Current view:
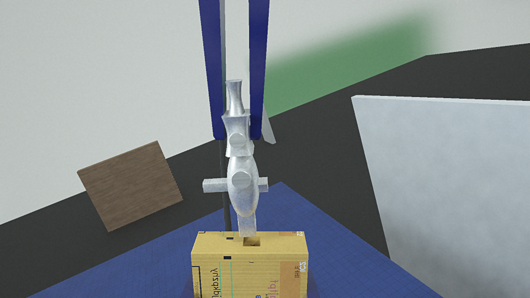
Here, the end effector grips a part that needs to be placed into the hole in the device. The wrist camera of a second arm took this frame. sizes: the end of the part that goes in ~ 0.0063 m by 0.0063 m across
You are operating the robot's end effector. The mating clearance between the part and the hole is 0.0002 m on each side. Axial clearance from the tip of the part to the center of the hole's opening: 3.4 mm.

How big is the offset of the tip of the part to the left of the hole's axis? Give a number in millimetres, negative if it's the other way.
1.3
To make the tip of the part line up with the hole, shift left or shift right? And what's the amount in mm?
Right, 1.3 mm
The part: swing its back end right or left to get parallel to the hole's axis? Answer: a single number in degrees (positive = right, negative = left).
4
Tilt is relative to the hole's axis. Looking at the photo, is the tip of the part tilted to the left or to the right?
To the right.
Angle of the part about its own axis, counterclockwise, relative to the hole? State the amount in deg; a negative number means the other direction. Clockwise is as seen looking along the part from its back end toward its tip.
0
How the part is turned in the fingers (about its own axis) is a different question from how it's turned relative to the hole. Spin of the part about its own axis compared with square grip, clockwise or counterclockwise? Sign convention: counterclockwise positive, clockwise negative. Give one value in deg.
0
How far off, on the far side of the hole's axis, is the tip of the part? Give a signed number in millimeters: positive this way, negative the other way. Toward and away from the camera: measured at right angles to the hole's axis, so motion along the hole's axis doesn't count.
0.7
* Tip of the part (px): [248, 232]
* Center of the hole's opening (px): [251, 241]
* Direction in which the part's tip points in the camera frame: [0.07, 0.95, 0.30]
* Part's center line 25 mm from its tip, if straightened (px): [247, 171]
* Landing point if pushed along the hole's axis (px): [248, 240]
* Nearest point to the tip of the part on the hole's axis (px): [251, 233]
